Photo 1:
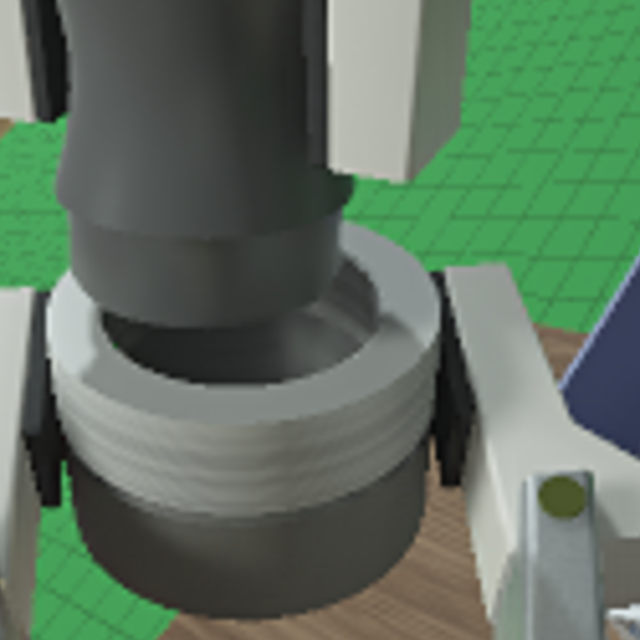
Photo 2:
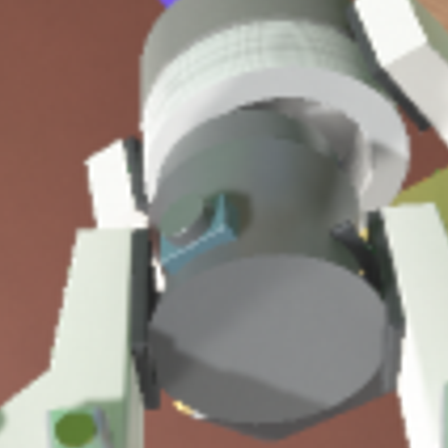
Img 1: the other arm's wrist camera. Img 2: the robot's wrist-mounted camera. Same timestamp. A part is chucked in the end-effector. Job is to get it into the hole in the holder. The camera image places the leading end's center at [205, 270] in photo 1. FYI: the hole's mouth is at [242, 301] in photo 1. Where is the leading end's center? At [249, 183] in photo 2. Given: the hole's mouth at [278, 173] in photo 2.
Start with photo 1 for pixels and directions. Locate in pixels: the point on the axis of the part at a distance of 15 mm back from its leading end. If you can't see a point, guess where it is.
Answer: [204, 132]

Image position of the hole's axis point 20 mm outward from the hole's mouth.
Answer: [235, 121]

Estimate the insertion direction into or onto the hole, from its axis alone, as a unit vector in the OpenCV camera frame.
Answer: [0.04, 0.89, 0.46]

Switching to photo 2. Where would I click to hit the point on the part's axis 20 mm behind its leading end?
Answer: [260, 275]

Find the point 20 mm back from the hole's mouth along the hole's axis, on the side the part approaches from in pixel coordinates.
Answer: [296, 273]

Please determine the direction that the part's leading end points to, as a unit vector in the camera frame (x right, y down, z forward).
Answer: [-0.05, -0.59, 0.81]

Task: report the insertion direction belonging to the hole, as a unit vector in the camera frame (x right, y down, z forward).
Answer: [-0.09, -0.68, 0.73]

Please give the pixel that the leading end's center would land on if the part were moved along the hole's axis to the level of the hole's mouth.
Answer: [247, 173]

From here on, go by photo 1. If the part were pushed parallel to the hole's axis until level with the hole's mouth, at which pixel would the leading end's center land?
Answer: [206, 288]

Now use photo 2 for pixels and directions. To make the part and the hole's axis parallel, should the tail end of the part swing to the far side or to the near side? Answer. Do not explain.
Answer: Far side

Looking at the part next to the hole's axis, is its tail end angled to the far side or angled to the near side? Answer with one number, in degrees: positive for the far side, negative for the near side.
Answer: -7
